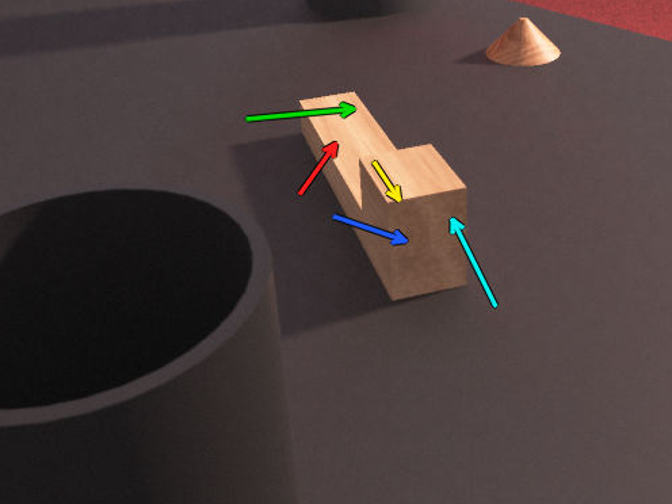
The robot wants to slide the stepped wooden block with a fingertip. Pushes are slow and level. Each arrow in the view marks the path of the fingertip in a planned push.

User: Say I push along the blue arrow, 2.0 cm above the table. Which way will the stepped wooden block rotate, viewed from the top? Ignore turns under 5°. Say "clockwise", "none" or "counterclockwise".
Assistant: counterclockwise
